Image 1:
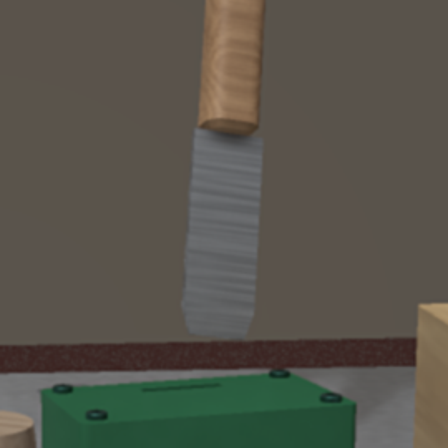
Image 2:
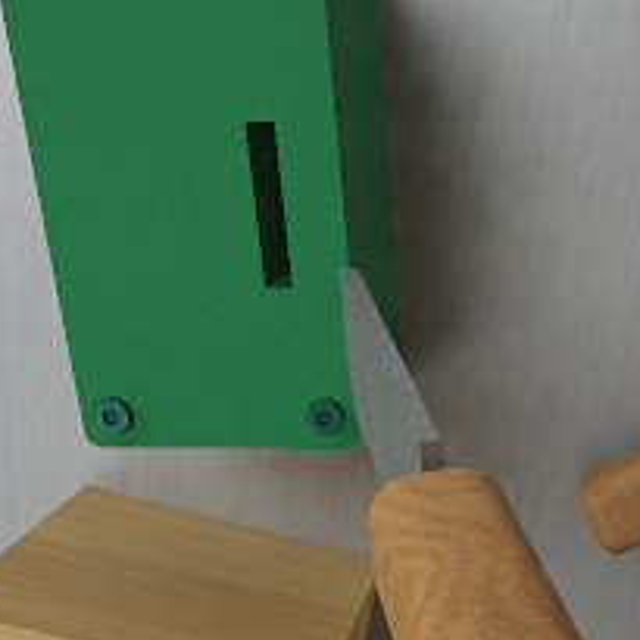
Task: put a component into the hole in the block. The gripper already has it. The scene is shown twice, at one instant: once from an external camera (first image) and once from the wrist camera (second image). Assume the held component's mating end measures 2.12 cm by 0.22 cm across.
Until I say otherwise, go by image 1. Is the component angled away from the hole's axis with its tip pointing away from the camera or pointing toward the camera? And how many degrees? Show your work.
If it were straight, the component would be seen about 80° from end-on
It's seen about 101° from end-on
Its rear end leans 101 - 80 = 21° away from the camera, so its tip points toward the camera
So: toward, 21 degrees

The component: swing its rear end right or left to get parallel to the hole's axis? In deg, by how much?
left, 3 degrees

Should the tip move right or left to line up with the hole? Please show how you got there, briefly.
Tip at (216, 336), hole at (181, 387)
Gap along the axis ≈ 11.4 mm
Pushed straight in, it lands at (216, 375)
Its miss has a component of 34.5 px right
Scale that way ≈ 3.57 px/mm
Offset = 34.5 / 3.57 = 9.7 mm
So: left

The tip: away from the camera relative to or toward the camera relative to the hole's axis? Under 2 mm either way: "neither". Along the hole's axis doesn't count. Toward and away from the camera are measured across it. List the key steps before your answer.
Image 1: tip at (216, 336), hole at (181, 387)
Image 2: tip at (348, 325), hole at (269, 207)
Let g be the gap along the axis, d the offset away from image 1's camera, and s the offset to the right in image 1
s ≈ 9.7 mm
In image 1 it looks 14.7 mm out along the axis: 0.98 g + 0.21 d = 14.7
In image 2 it looks -2.9 mm out along the axis: 0.27 g - 0.72 d + 0.64 s = -2.9
Solving: g = 11.4 mm, d = 16.9 mm
So: away

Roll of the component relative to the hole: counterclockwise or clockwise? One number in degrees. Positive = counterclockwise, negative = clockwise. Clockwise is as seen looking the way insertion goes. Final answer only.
0
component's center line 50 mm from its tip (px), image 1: (225, 169)
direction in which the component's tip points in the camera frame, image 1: [-0.08, 0.99, -0.15]
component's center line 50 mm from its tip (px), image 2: (416, 485)
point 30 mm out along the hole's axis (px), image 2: (208, 233)
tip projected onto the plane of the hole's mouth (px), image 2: (362, 310)
